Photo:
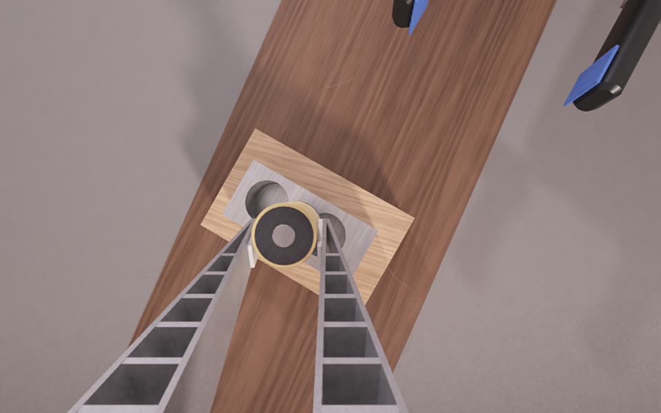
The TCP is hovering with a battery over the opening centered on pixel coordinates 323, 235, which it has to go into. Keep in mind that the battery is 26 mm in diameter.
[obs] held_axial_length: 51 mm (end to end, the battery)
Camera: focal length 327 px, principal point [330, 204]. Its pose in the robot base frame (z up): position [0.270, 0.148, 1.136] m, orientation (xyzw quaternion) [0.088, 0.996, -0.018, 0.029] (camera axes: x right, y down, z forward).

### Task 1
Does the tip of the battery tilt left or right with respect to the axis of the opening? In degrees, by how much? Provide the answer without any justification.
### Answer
Left, 3°

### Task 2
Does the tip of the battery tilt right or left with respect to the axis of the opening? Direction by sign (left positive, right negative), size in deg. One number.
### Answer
+3

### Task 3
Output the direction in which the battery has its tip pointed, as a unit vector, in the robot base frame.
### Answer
[0.04, -0.07, -1.00]

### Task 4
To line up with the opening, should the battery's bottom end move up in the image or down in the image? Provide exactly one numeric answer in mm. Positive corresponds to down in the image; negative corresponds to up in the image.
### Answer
+6.9

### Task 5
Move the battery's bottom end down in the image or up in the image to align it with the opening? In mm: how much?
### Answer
Down, 6.9 mm

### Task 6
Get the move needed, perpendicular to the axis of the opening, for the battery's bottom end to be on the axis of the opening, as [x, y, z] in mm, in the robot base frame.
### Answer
[-10.9, 8.9, 0.0]

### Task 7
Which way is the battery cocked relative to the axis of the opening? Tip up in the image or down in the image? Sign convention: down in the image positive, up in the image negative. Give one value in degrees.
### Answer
-3

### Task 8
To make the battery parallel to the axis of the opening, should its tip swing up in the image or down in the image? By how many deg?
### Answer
Down, 3°

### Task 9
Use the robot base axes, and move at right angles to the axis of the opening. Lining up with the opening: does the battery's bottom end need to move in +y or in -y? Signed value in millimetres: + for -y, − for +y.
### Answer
-8.9

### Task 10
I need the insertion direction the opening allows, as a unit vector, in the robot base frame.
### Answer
[0.00, 0.00, -1.00]

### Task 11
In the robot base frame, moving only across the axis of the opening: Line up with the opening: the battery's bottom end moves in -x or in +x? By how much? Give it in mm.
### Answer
-x, 10.9 mm
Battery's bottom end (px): [297, 224]
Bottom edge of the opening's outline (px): [323, 257]
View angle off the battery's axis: 8°
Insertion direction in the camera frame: [0.06, 0.03, 1.00]
